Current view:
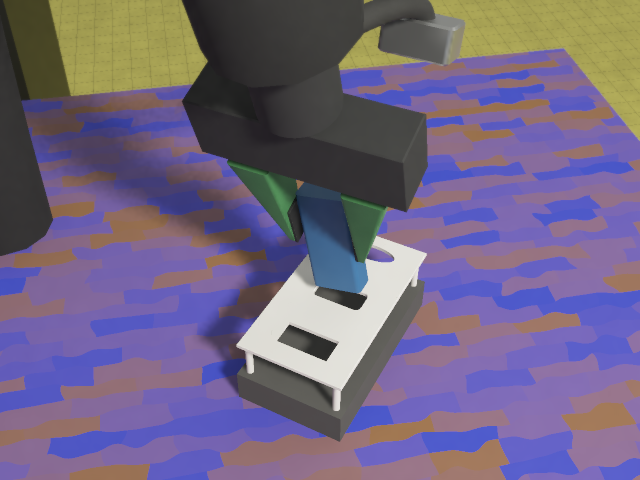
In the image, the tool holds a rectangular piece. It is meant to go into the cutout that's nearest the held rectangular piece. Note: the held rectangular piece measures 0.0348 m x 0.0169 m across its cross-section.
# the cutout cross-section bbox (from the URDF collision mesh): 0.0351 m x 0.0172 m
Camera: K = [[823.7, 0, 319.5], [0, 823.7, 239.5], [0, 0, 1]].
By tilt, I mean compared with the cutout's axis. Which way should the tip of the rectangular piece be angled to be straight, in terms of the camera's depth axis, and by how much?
Away from the camera, 6°
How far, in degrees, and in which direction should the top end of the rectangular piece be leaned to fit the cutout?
10° to the right
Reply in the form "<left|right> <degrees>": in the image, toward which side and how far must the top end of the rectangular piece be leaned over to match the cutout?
right 10
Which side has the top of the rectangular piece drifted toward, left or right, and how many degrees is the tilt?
Left, 10°
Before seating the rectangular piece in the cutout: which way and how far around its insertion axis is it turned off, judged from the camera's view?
counterclockwise 3°
